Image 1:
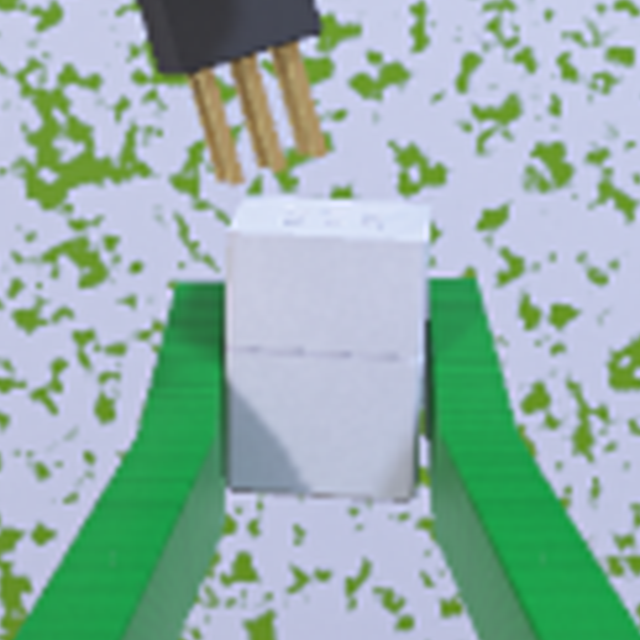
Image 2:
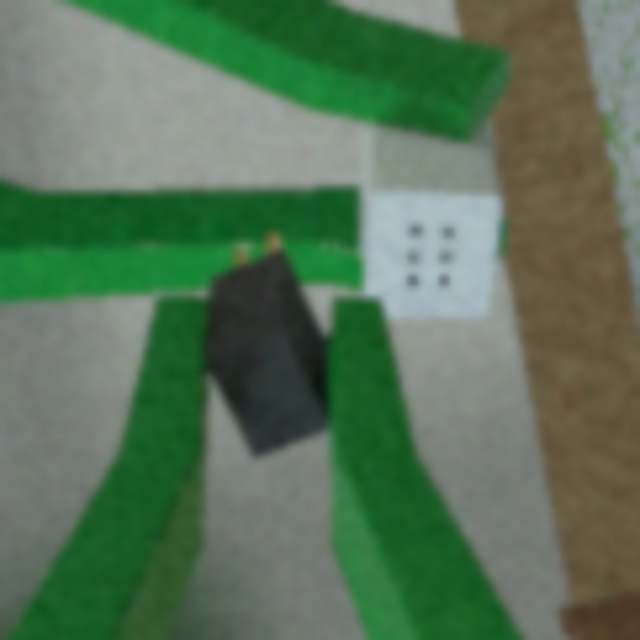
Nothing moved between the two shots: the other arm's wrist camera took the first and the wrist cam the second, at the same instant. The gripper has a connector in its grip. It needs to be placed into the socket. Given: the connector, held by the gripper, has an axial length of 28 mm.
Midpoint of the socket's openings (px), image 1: (332, 217)
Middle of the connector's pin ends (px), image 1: (272, 168)
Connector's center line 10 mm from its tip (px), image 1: (237, 45)
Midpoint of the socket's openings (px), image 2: (431, 257)
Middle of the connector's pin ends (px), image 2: (271, 274)
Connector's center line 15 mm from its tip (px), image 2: (269, 334)
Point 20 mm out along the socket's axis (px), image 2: (440, 384)
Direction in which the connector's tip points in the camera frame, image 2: [0.01, -0.38, 0.93]
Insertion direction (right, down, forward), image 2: [0.03, -0.63, 0.77]
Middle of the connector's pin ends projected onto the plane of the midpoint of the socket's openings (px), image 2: (273, 227)
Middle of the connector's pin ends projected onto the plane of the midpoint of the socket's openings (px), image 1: (270, 266)

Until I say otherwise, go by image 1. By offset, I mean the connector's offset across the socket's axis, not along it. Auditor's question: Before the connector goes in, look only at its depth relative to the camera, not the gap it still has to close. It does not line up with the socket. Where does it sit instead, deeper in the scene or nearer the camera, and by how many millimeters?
Nearer the camera, 16.9 mm

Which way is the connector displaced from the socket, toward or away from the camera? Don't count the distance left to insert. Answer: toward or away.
toward

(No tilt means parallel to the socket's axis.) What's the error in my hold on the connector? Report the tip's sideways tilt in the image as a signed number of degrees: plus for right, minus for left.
17°

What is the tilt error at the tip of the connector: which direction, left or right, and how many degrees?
Right, 17°

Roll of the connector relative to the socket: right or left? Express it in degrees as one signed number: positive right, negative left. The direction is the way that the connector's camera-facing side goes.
25

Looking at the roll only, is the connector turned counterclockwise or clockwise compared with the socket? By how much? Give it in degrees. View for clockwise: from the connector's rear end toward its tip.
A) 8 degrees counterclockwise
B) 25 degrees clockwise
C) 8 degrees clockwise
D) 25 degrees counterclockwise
D

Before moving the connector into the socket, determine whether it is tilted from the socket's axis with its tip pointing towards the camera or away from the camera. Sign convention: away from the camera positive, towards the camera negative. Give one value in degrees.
-2

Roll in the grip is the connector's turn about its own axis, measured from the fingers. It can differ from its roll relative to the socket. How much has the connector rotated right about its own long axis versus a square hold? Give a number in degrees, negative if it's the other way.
25
